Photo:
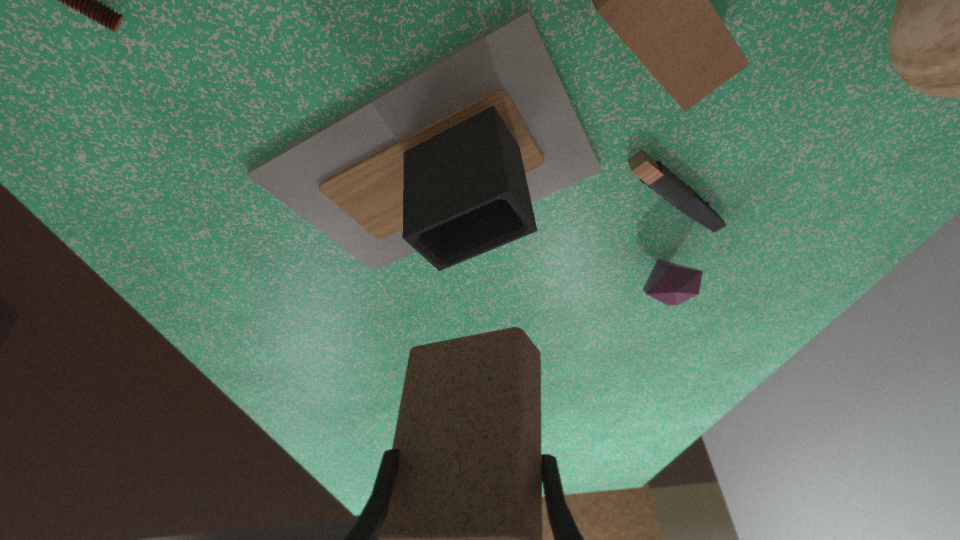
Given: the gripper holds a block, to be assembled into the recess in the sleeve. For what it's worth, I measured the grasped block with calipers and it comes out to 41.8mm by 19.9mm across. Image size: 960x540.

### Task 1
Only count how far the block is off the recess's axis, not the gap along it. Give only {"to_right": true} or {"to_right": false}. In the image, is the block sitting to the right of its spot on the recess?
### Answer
{"to_right": false}

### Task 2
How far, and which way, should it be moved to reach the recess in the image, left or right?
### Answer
2.8 mm right

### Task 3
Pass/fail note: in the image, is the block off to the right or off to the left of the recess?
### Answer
Off to the left

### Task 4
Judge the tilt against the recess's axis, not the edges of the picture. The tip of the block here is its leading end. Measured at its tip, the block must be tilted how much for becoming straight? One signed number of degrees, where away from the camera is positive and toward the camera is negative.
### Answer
-2.0°

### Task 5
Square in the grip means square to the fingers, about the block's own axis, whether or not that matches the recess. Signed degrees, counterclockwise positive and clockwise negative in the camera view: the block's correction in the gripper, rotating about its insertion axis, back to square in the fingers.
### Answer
-28.0°

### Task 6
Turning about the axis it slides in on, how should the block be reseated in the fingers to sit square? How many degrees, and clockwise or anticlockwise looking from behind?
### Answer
28.0 degrees clockwise

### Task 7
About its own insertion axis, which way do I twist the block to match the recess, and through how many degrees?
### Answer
Counterclockwise, through 2.2 degrees.

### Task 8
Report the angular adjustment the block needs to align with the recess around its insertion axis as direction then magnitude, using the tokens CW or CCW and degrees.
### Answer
CCW 2.2

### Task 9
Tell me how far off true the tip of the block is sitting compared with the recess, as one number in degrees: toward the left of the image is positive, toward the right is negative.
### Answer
-9.0°

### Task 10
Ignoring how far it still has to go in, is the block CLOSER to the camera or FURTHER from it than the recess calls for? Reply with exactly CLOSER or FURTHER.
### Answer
CLOSER

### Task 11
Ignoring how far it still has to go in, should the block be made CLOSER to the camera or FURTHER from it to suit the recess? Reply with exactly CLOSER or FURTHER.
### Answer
FURTHER

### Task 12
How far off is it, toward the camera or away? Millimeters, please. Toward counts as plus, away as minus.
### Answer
+12.0 mm
